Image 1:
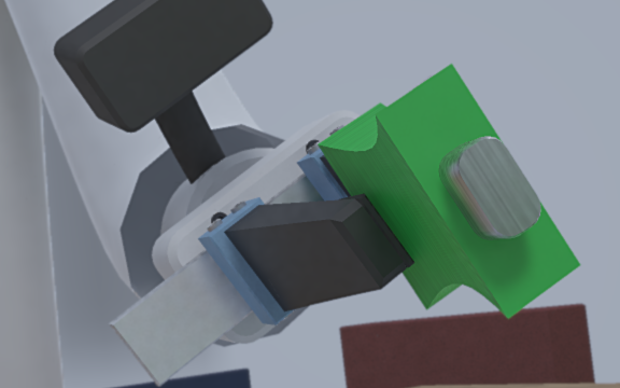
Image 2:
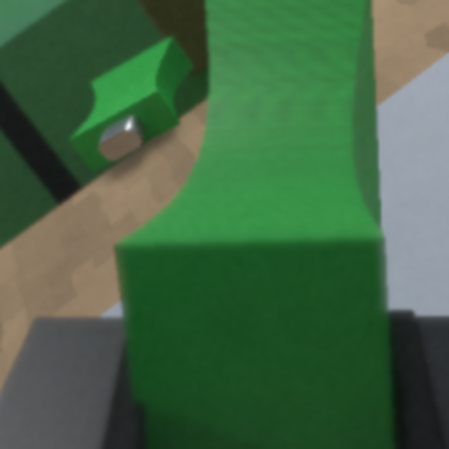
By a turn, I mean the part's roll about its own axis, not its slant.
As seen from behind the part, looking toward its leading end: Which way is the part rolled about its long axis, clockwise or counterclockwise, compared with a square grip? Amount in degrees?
3.6° counterclockwise
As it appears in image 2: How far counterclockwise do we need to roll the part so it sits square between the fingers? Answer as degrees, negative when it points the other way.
-3.6
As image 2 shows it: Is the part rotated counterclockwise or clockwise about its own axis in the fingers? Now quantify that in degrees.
3.6° counterclockwise
